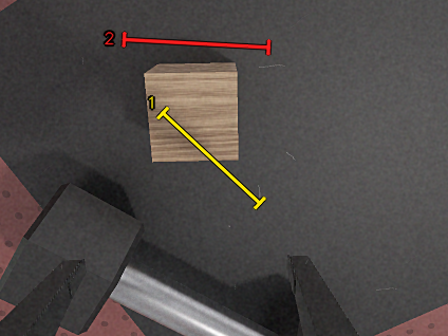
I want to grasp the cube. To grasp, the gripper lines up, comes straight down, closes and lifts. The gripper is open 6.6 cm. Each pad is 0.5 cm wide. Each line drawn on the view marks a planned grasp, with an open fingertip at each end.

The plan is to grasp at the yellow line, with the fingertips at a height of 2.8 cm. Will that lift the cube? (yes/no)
no
